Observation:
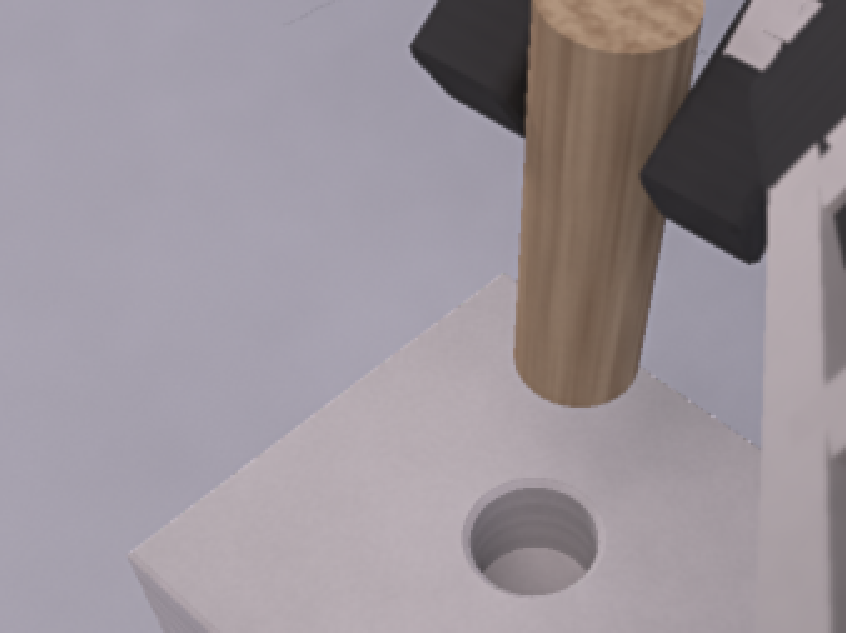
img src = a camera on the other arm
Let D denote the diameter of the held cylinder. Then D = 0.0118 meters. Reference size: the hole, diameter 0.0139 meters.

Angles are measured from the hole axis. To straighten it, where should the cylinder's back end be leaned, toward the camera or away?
It should be leaned away from the camera.
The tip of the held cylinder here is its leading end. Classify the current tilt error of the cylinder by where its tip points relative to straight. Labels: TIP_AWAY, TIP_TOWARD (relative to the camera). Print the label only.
TIP_AWAY
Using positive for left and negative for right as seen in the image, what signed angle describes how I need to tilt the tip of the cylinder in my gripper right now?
-3°
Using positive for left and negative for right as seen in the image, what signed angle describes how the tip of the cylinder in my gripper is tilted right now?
3°
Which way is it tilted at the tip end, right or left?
left
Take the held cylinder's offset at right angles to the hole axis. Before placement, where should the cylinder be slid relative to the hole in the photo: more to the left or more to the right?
It should be slid more to the left.
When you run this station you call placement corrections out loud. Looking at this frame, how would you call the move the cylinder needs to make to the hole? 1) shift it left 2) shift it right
1
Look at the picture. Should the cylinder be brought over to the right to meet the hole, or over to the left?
left
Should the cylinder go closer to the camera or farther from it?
Closer
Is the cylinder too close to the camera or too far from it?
Too far
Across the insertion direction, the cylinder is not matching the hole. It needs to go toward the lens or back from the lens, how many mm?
Toward the lens, 3.5 mm.
